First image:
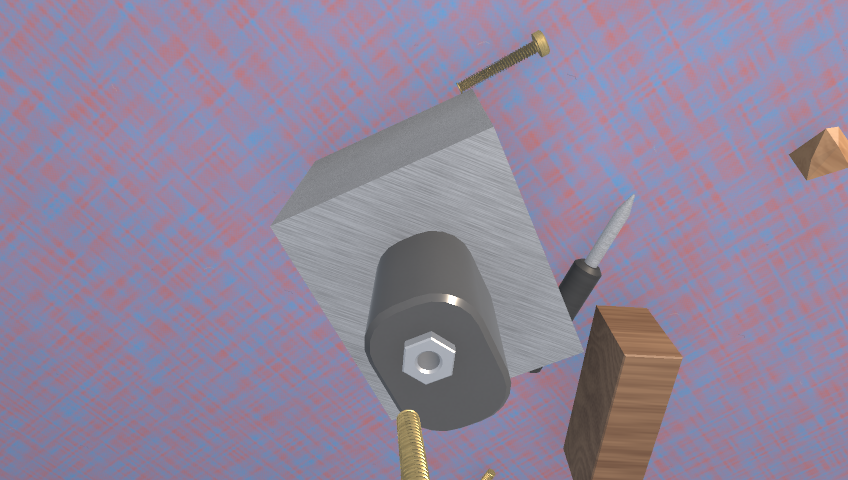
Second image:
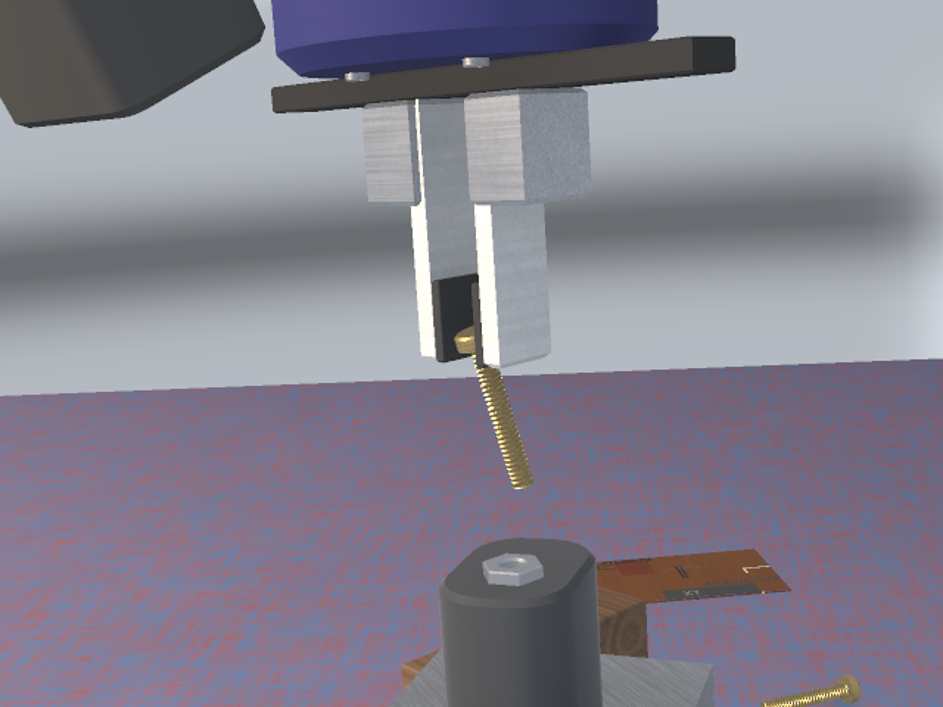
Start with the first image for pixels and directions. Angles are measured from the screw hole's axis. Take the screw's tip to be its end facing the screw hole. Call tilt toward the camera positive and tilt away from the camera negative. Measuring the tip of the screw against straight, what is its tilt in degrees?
-13°

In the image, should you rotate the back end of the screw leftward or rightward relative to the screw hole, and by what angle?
Leftward, 5°

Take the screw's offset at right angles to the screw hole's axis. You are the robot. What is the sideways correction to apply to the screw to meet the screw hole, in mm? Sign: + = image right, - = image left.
+4 mm

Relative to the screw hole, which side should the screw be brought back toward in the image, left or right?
Right
